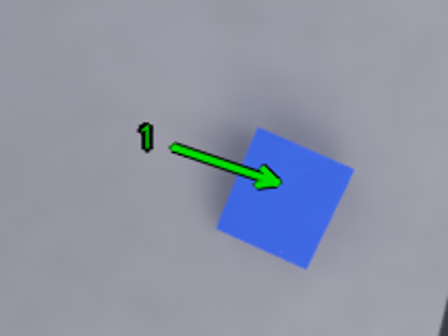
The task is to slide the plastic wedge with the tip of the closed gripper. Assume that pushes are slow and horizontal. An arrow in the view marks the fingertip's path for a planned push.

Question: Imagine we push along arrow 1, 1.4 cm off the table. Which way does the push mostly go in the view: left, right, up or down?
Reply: right

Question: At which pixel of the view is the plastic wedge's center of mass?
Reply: (287, 187)

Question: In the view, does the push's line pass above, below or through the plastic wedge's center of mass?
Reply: Through it

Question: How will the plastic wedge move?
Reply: It slides along with almost no turn.
